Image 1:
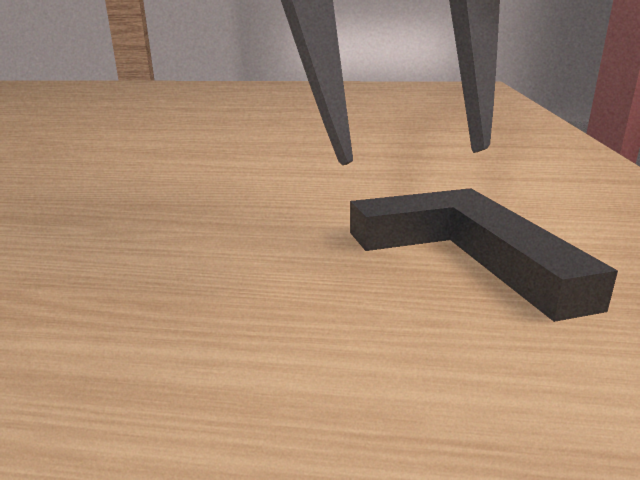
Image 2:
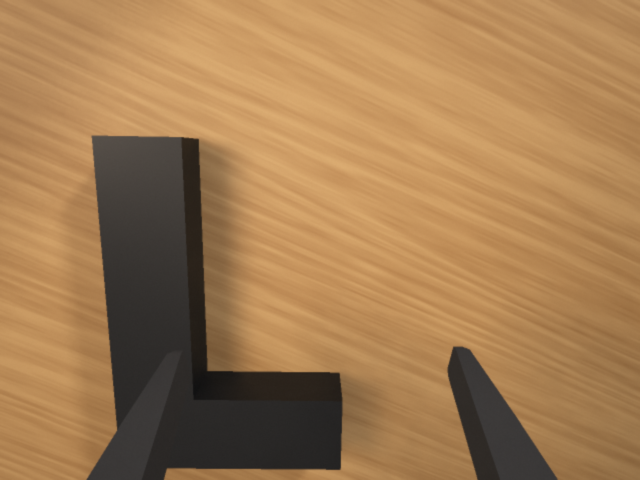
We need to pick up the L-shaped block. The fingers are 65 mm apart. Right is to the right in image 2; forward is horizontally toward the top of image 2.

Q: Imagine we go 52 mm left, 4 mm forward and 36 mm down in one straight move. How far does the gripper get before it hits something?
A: All the way
